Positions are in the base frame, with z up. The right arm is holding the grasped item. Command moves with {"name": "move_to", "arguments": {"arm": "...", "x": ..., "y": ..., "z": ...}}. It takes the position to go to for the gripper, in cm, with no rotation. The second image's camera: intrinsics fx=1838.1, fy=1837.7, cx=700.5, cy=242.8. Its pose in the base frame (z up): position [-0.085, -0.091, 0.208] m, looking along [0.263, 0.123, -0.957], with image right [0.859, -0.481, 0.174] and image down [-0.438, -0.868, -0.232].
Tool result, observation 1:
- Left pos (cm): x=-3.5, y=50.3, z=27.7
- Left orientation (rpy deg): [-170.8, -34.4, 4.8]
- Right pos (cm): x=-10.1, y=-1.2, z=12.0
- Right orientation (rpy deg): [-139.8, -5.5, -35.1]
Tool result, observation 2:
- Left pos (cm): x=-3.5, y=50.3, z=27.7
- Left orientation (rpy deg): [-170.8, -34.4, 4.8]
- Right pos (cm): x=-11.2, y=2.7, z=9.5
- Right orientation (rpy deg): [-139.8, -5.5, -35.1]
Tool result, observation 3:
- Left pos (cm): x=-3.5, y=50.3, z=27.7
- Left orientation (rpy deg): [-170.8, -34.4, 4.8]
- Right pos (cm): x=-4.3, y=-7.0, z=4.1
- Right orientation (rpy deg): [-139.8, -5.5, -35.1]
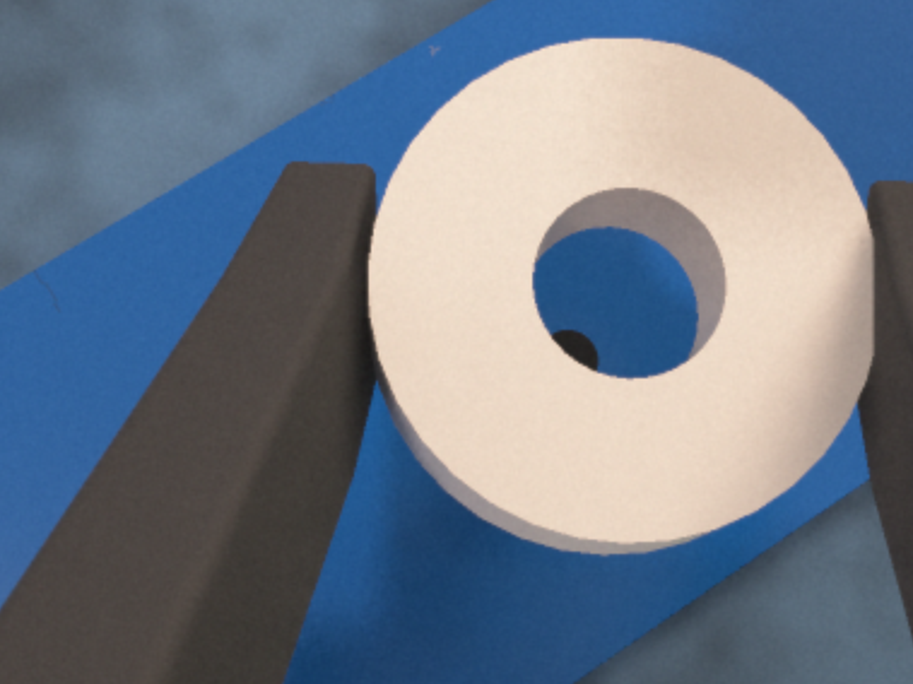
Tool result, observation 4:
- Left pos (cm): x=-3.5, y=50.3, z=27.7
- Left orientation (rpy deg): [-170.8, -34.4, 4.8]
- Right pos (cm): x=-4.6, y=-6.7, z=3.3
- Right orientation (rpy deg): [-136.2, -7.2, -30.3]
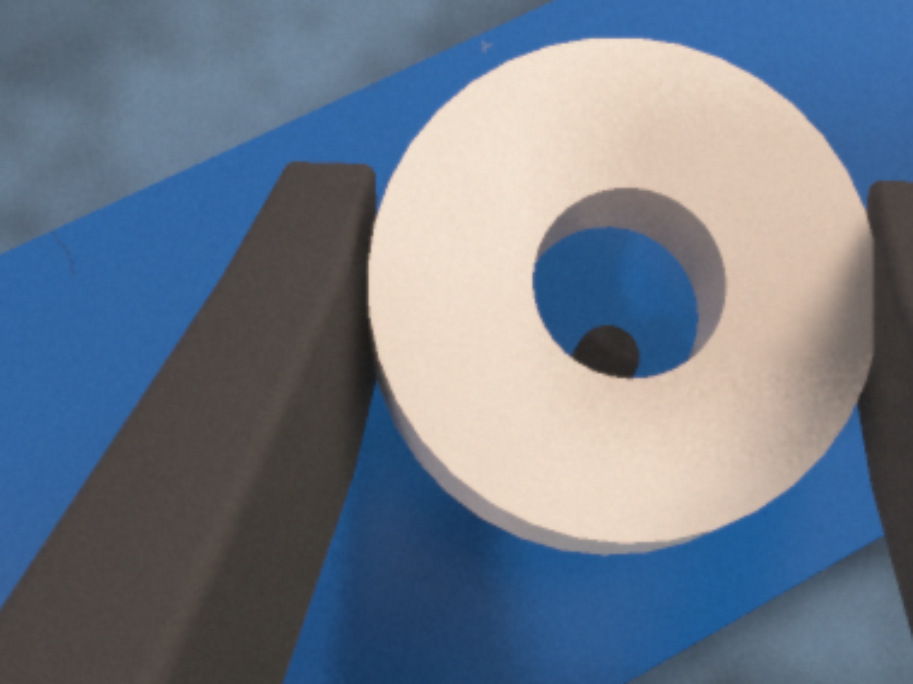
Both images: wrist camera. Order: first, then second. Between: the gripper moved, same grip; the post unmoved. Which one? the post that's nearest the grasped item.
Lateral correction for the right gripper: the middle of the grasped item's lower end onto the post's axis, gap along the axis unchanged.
{"name": "move_to", "arguments": {"arm": "right", "x": -4.8, "y": -7.1, "z": 3.3}}
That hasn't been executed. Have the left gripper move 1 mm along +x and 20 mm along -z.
{"name": "move_to", "arguments": {"arm": "left", "x": -3.4, "y": 50.3, "z": 25.7}}
